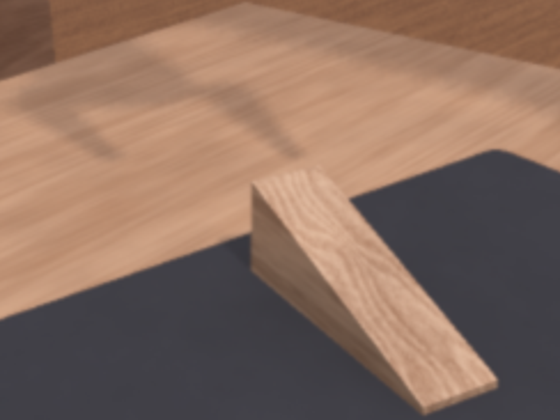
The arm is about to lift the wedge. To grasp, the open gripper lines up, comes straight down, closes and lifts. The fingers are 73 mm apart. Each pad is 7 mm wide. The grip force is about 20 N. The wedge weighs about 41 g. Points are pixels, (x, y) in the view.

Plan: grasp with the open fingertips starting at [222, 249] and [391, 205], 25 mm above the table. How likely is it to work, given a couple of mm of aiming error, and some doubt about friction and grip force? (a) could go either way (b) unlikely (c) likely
c
